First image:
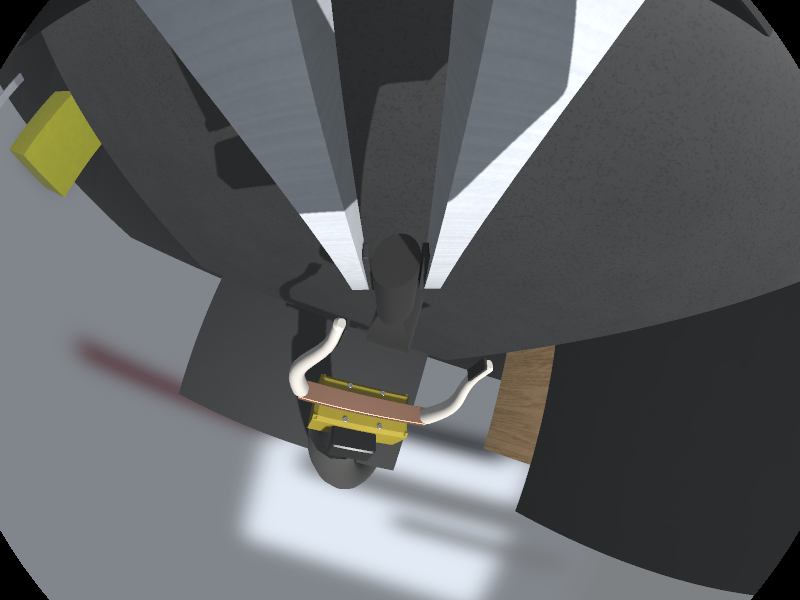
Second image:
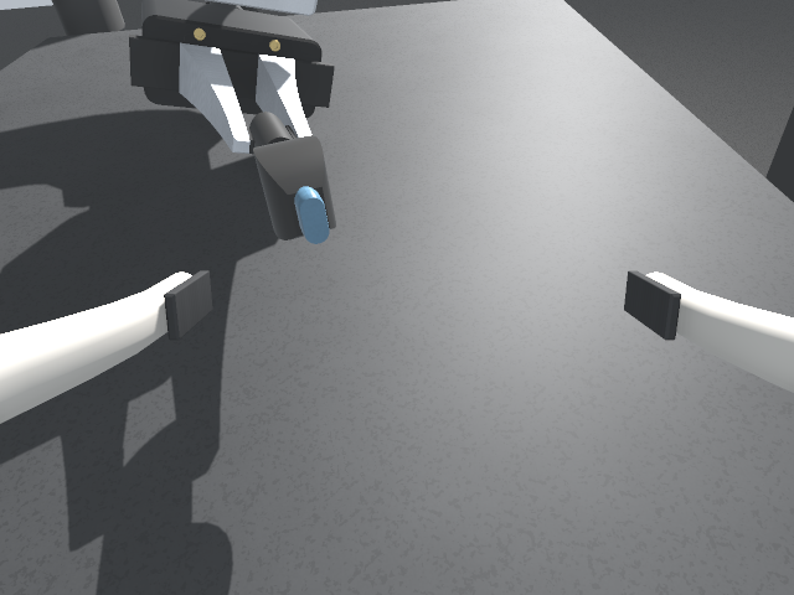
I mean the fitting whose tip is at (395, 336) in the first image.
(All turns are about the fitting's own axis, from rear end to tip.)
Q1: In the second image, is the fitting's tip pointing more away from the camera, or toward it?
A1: Toward

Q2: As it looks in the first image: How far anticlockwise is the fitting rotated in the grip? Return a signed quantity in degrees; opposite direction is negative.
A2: -17.7
